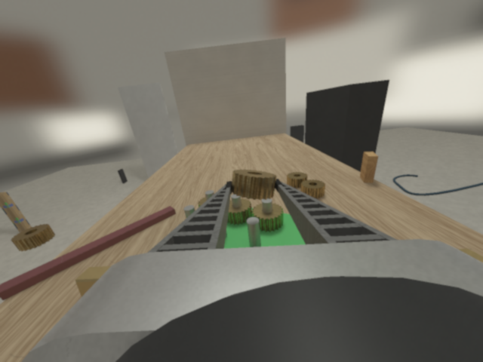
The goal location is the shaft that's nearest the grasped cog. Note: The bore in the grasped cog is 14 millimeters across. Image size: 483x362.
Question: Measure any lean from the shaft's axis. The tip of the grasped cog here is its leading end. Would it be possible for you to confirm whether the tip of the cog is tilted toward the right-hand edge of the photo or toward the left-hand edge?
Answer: It is tilted toward the left-hand edge.
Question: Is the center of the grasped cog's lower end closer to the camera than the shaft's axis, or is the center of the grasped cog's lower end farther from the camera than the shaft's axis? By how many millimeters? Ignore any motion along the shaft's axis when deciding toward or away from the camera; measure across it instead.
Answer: closer, 6.5 mm
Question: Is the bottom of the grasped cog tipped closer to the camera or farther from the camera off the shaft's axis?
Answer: closer
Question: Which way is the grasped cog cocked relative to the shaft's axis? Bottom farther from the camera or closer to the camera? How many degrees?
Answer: closer, 11 deg
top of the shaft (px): (252, 220)
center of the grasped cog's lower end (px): (252, 193)
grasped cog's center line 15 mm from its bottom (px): (254, 177)
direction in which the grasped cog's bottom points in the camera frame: [-0.10, 0.97, 0.21]
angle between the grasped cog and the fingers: 94 deg
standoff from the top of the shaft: 36.5 mm
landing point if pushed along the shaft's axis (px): (255, 224)
